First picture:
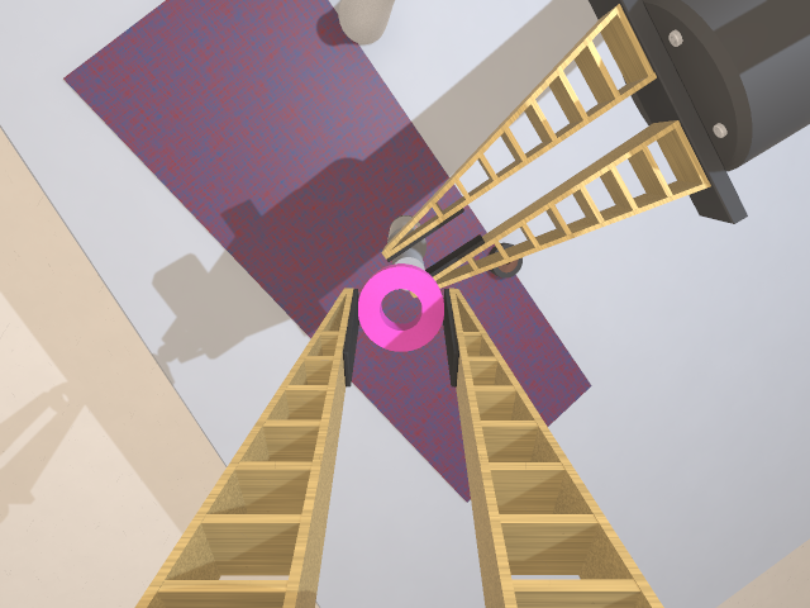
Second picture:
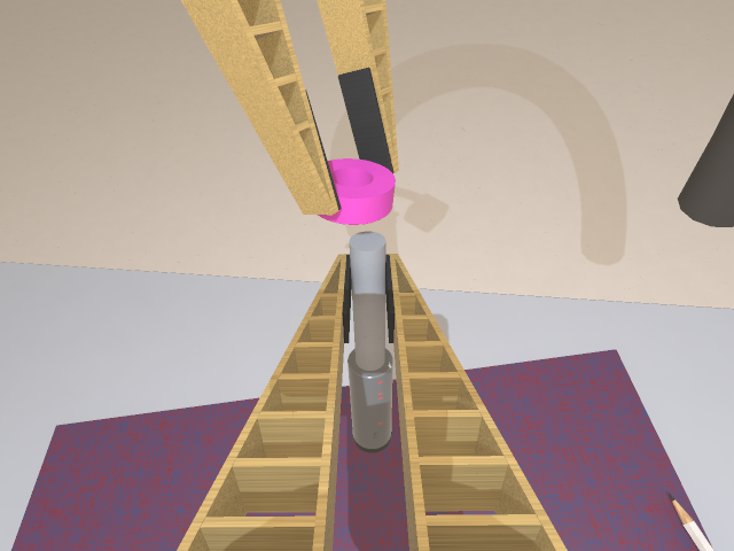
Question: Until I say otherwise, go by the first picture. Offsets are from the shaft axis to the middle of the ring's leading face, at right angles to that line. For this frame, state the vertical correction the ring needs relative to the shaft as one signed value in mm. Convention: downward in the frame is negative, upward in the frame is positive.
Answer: +9 mm
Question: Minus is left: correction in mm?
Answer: 3 mm
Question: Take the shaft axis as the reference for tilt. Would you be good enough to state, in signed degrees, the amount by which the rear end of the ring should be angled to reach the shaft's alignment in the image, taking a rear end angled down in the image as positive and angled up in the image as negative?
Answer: +5°
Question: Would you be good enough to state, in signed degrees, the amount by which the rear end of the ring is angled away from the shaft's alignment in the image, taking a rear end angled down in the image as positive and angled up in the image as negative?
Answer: -5°
